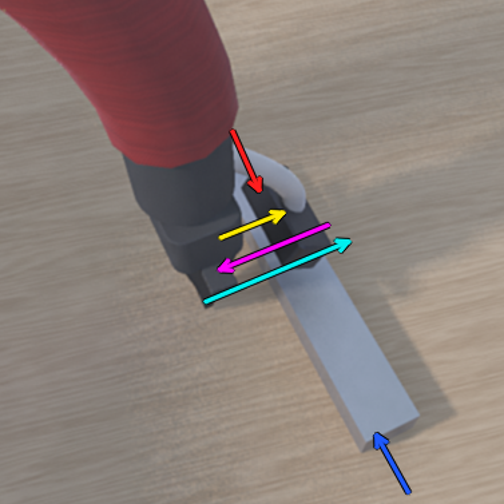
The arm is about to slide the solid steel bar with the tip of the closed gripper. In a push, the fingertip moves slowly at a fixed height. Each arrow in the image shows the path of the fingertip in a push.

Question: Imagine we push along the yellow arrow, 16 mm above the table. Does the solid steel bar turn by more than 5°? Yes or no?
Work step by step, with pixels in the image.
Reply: The push goes from (220, 237) to (282, 212).
In the image, it goes mostly right.
The center of mass is at (309, 292).
The push's line passes above the center of mass.
Pushing right, above the center of mass, turns it clockwise.
Answer: Yes
